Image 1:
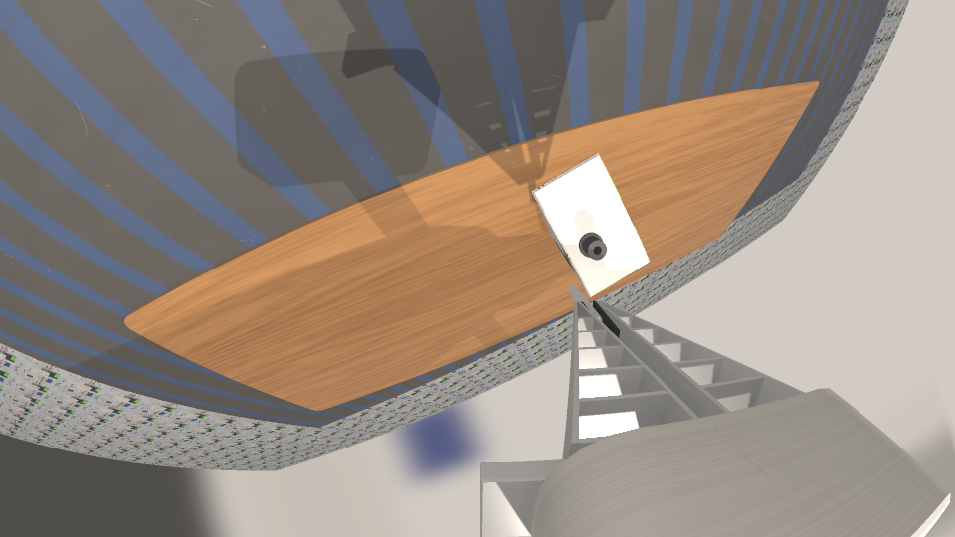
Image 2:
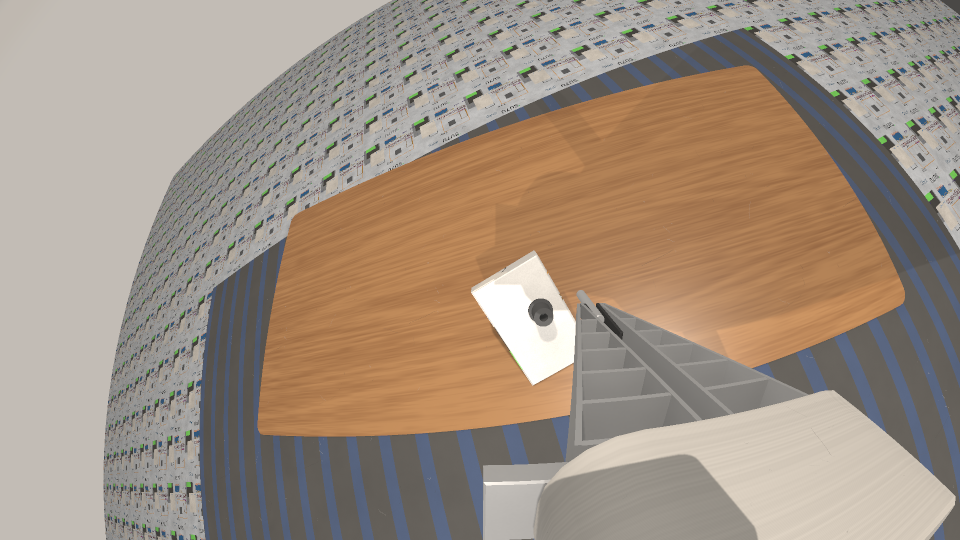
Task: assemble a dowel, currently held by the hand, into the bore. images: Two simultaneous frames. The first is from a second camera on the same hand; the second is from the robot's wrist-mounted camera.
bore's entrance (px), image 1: [597, 250]
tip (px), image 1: [572, 289]
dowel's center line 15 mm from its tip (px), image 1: [579, 298]
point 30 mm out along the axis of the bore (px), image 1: [613, 264]
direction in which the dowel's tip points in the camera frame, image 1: [-0.05, -0.30, 0.95]
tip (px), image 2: [580, 294]
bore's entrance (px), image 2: [543, 317]
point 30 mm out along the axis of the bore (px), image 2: [552, 335]
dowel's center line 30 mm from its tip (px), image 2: [592, 310]
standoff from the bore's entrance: 16 mm
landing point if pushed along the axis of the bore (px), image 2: [574, 287]
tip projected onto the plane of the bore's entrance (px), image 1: [566, 280]
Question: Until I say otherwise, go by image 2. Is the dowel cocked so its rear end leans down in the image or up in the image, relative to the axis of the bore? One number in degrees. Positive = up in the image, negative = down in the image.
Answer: -0.1
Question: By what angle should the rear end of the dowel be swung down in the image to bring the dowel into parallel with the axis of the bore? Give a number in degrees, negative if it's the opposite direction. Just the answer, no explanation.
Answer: -0.1
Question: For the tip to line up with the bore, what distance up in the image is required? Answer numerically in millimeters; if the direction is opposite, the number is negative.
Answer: -20
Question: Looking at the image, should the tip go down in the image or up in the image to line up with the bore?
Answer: down
